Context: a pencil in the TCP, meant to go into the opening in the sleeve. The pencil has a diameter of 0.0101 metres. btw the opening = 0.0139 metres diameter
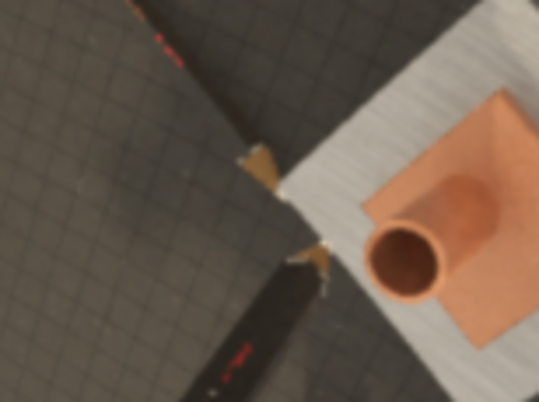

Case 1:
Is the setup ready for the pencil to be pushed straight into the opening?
No. Tilt the pencil's rear end 5° to the left and 10° toward the top of the picture, pivoting on its leading end. Shift the pencil 14.7 mm to the right. Then guide it straight in.
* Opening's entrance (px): (404, 262)
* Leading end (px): (328, 242)
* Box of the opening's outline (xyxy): [369, 227, 438, 297]
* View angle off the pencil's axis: 33°
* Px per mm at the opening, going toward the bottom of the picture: 4.9
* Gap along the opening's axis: 2.1 mm
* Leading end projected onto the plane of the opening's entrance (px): (332, 239)
